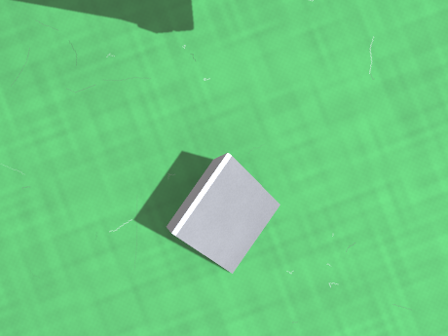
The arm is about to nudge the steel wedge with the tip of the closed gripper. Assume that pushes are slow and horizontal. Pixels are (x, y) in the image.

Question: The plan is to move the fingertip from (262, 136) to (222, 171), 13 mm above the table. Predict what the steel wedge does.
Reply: It slides, and turns counterclockwise by about 20° (seen from above).
